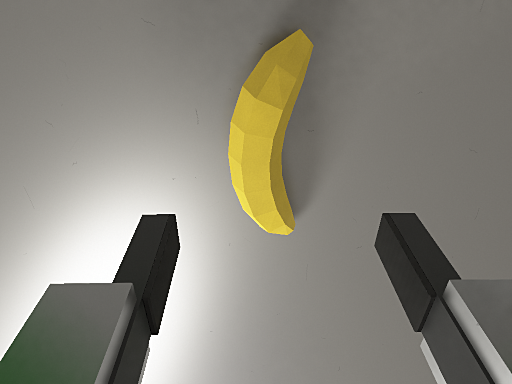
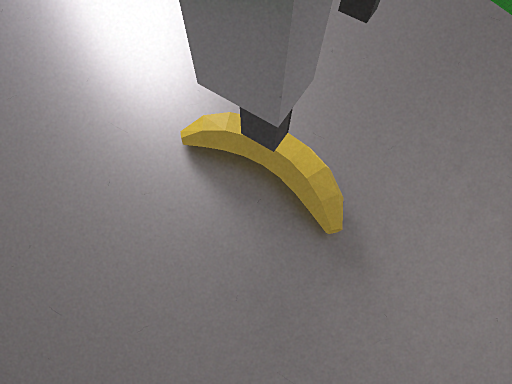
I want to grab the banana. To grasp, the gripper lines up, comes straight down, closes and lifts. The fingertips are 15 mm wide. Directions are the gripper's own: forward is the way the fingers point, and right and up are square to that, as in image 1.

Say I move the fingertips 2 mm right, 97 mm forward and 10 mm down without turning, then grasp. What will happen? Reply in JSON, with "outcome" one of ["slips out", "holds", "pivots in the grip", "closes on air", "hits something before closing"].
{"outcome": "holds"}
